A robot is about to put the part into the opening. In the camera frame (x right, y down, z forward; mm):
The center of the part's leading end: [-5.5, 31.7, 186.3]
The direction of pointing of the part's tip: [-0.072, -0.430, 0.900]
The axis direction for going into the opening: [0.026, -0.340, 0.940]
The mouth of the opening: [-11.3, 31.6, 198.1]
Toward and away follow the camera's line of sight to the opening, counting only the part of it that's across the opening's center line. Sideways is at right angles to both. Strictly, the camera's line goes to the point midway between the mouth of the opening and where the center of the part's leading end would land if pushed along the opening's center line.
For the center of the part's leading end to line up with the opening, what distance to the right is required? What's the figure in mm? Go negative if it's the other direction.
-5.6
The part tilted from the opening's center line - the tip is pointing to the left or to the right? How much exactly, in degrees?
left, 6.3 degrees
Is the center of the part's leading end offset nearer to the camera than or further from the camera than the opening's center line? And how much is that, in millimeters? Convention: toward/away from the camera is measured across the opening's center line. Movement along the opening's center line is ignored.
nearer, 4.7 mm
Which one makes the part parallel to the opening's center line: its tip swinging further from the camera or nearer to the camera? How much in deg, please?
further, 4.9 degrees
